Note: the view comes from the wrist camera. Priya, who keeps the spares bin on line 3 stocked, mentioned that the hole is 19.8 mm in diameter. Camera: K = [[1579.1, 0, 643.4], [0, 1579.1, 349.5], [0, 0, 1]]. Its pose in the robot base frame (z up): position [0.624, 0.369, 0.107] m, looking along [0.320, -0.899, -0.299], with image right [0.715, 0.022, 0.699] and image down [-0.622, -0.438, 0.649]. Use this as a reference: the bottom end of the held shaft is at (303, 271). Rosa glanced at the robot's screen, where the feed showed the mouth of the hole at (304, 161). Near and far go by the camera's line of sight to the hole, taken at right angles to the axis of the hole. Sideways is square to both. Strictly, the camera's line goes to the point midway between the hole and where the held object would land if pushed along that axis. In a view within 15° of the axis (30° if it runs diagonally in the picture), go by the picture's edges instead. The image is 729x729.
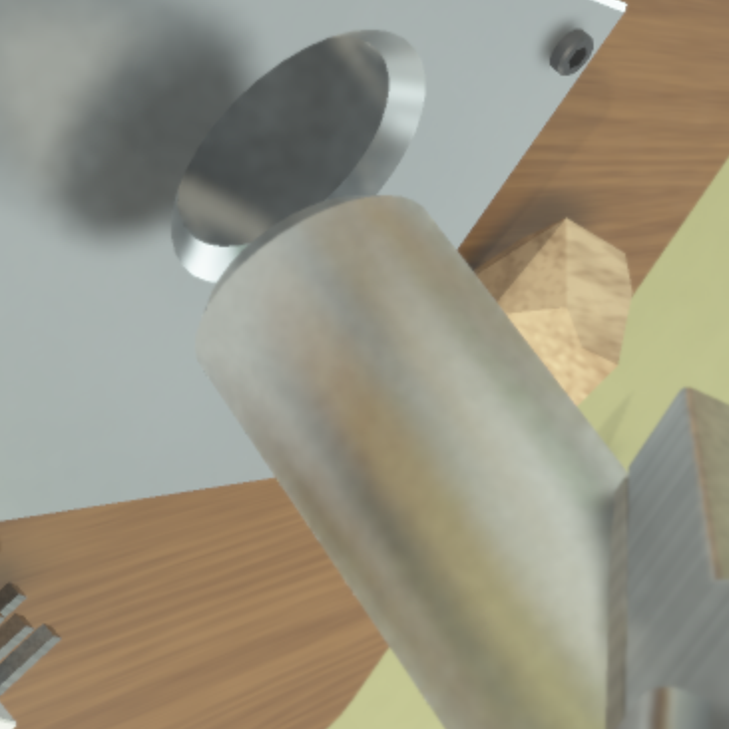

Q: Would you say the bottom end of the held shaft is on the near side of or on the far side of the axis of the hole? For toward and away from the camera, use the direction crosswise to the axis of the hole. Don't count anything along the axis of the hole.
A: Near side
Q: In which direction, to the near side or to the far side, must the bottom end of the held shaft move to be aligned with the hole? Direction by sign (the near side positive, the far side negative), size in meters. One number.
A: -0.0017
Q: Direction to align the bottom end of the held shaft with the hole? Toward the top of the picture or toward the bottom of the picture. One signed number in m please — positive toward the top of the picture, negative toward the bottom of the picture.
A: 0.0059
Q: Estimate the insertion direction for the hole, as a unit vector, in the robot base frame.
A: [0.00, 0.00, -1.00]
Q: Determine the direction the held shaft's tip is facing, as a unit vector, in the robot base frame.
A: [0.14, 0.02, -0.99]
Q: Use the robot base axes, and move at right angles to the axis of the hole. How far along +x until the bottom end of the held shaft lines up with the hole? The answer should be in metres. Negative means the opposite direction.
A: 0.0061
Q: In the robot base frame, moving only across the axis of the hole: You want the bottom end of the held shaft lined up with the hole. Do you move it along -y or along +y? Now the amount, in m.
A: -y, 0.0002 m
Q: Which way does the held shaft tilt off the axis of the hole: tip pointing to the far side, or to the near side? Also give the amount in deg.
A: Far side, 1.0°
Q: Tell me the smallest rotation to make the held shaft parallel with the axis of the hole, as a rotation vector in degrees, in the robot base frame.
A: [-1, 8, 0]
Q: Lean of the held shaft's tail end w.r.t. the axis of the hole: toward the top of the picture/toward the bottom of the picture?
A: Down
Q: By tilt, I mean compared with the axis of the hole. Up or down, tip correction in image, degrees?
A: Down 8.1°
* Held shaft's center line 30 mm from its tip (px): (538, 598)
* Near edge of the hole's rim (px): (253, 106)
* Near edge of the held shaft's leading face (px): (261, 234)
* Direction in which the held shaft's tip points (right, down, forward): [-0.59, -0.74, 0.33]
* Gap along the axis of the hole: 0.0075 m
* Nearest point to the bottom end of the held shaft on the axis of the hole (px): (368, 223)
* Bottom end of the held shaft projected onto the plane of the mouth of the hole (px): (239, 207)
